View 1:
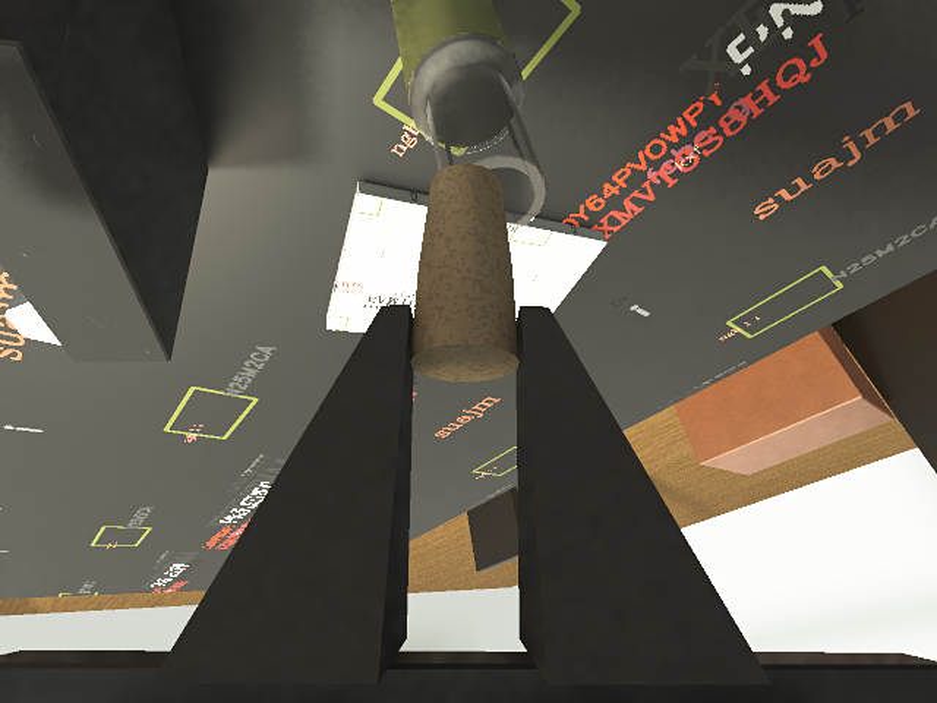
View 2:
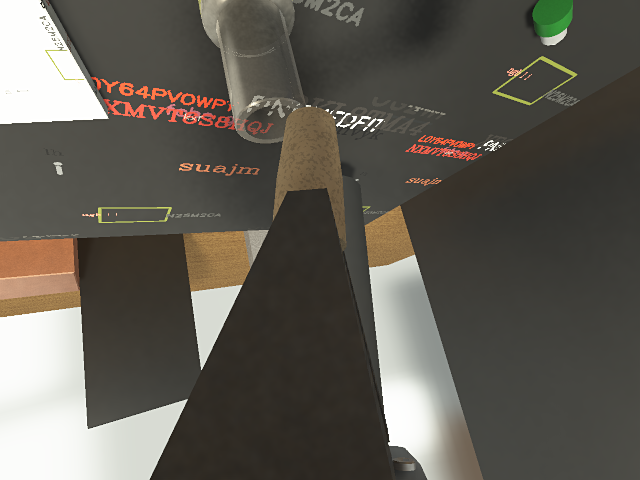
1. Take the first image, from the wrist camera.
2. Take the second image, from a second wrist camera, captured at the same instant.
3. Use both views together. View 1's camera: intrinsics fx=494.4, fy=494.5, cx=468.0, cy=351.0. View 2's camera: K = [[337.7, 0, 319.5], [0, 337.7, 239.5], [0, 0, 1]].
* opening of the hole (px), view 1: x=497, y=200
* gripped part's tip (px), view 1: x=465, y=189
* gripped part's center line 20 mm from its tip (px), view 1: x=465, y=284
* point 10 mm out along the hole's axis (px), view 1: x=506, y=233
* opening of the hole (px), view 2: x=272, y=123
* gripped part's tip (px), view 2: x=310, y=124
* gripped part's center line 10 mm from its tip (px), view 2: x=310, y=156
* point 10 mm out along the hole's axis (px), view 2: x=279, y=153
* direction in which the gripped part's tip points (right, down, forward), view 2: [0.00, -0.93, 0.37]
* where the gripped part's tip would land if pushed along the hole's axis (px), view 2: x=303, y=95
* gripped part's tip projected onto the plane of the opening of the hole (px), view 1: x=458, y=159
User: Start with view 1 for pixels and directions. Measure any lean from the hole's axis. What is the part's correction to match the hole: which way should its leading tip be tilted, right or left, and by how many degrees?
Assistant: Left, 12 degrees
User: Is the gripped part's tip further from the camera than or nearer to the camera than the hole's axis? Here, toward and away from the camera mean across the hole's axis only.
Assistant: nearer
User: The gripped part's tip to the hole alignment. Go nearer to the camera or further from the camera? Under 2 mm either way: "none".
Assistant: further
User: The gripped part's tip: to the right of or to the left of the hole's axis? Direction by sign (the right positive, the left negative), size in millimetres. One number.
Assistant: -5.3
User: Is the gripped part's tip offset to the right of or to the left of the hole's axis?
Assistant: left
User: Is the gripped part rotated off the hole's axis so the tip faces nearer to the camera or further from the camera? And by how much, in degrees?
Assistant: 9° nearer
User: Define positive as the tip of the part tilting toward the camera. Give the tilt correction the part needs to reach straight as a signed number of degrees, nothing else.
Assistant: -9
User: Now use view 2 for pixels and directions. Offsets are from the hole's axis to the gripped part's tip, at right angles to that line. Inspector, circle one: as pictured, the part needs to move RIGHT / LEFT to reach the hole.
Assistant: Left
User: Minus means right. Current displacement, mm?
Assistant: -10.4 mm
